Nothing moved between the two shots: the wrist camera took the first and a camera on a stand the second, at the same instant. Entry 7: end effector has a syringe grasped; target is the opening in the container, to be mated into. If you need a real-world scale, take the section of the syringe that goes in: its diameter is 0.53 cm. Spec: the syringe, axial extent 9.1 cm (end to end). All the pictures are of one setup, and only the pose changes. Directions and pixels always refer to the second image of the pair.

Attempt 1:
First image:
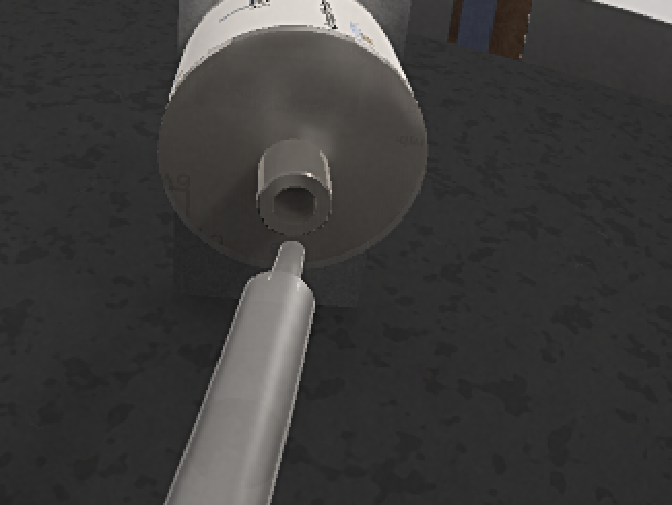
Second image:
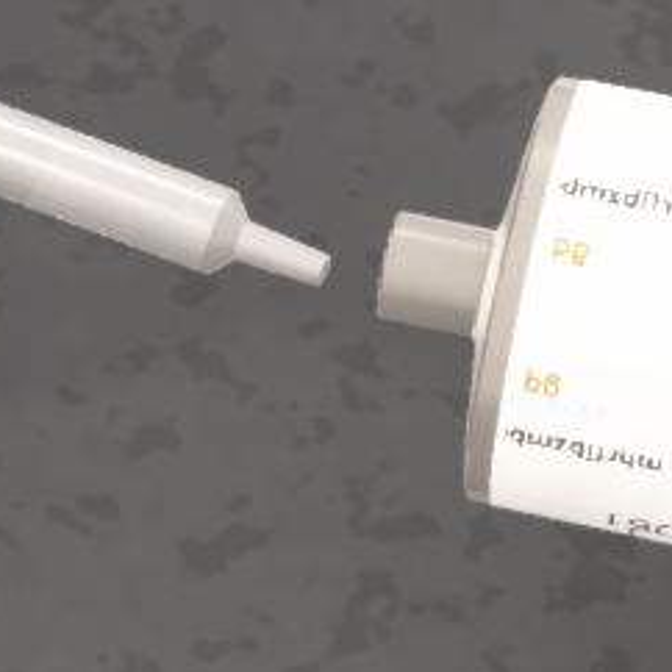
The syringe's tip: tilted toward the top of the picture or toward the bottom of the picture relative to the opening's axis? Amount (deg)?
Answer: Down, 9 deg
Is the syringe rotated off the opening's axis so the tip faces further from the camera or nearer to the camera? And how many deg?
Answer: Nearer, 4 deg
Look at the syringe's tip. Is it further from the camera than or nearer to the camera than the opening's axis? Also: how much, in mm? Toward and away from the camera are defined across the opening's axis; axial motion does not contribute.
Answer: Further, 3.2 mm
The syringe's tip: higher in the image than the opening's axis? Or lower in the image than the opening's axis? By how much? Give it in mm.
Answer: Lower, 2.5 mm
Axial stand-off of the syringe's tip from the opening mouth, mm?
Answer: 8.2 mm

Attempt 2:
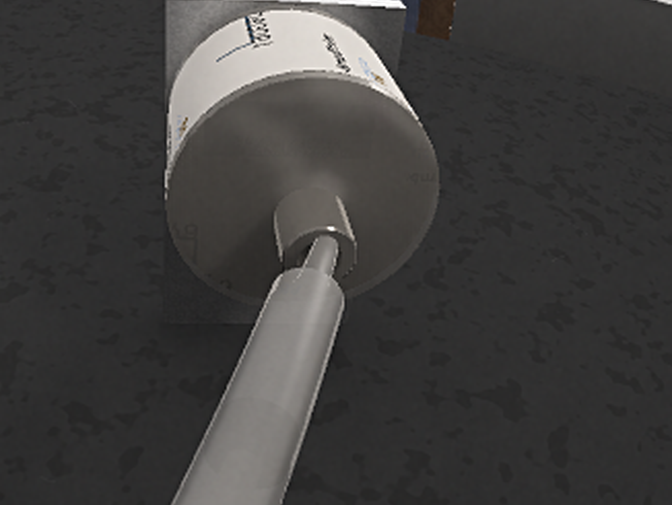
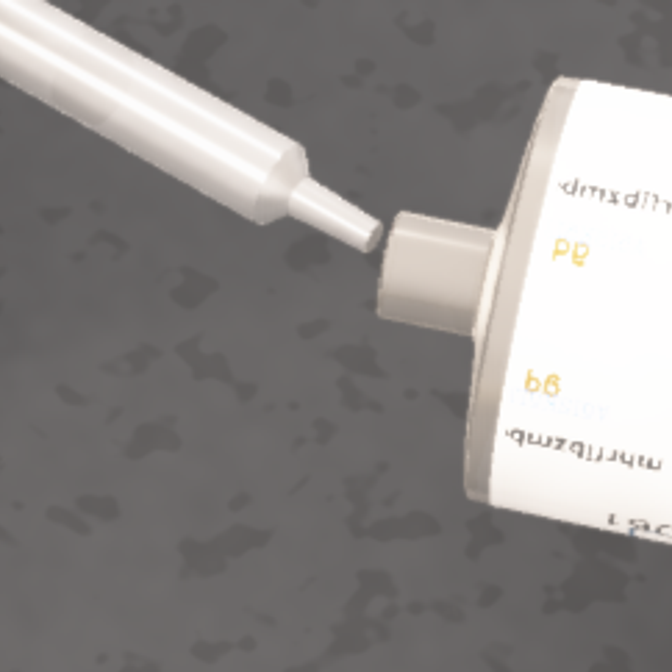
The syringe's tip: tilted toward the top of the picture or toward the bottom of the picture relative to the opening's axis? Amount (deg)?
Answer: Down, 17 deg
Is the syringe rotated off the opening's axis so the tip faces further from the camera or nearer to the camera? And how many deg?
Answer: Nearer, 13 deg
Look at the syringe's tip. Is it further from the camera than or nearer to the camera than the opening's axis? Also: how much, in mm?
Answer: Nearer, 3.5 mm
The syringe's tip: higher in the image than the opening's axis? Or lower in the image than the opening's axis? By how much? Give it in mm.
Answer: Higher, 2.8 mm
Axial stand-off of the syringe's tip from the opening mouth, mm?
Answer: 2.1 mm

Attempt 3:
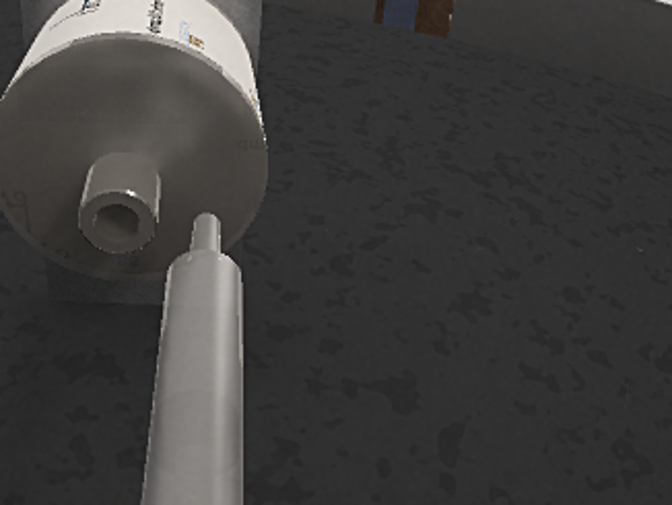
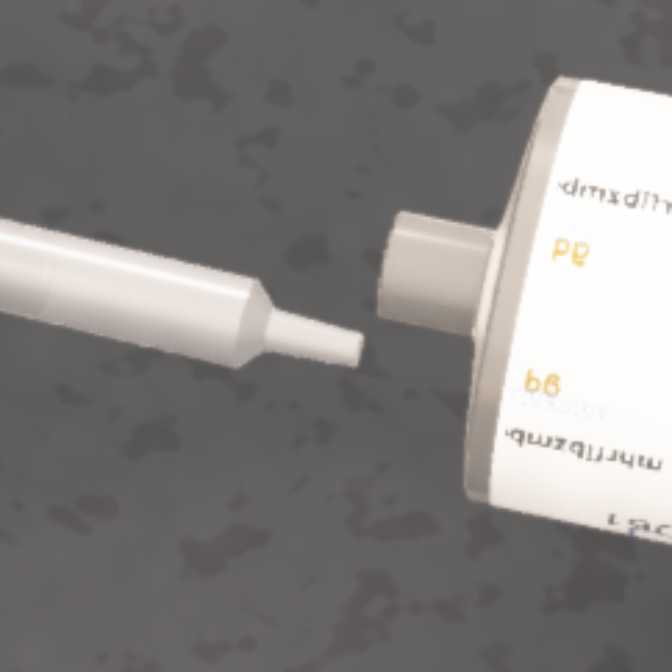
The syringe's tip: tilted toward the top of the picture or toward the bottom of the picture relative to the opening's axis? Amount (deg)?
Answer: Down, 2 deg
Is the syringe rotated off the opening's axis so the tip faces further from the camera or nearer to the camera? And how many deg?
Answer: Nearer, 1 deg
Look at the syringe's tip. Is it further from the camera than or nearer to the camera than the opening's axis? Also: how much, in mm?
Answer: Nearer, 10.2 mm
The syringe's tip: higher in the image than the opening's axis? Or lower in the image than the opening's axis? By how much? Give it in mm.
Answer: Lower, 11.4 mm
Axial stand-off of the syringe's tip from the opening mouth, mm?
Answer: 0.2 mm

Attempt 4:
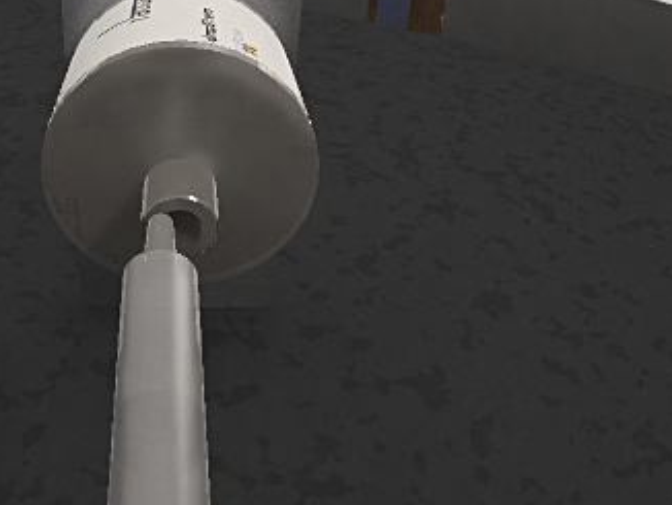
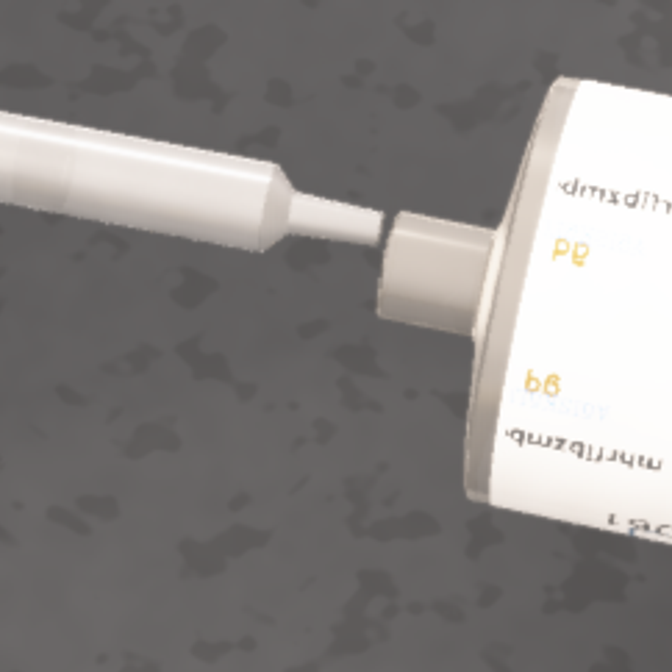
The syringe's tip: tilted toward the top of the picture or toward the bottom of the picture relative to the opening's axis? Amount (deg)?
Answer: Up, 1 deg
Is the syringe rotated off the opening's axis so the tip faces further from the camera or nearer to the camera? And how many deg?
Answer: Further, 1 deg
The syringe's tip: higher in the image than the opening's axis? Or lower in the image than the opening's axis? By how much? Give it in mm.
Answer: Higher, 4.0 mm
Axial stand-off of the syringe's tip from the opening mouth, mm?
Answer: 1.9 mm

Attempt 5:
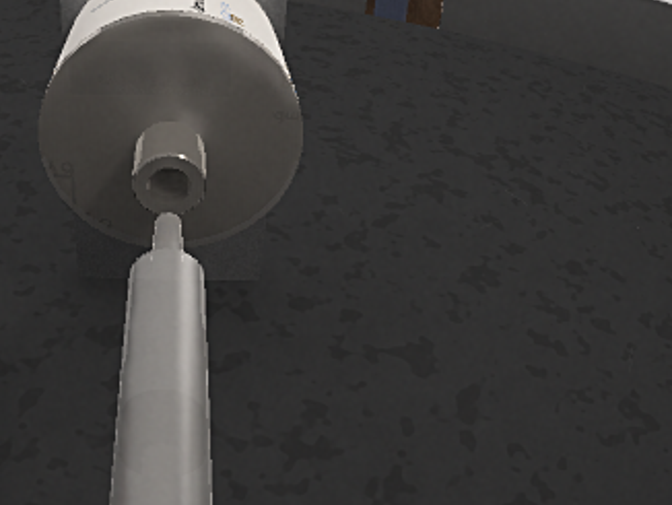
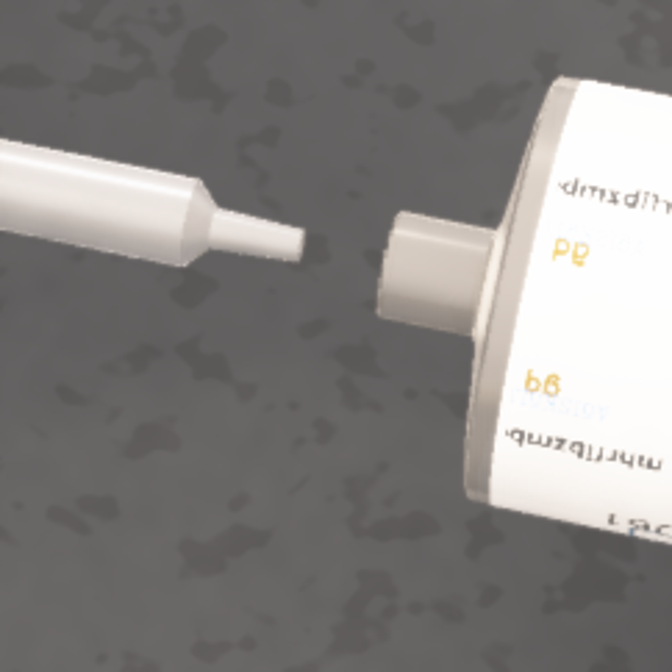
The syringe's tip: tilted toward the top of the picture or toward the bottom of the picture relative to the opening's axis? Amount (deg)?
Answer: 0 deg
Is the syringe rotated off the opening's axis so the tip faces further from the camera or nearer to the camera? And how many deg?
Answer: 0 deg
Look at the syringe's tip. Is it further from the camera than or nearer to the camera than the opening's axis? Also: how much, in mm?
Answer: 0.0 mm
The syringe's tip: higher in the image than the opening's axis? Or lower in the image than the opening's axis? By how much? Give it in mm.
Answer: 0.0 mm
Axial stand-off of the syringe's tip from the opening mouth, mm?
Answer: 11.5 mm
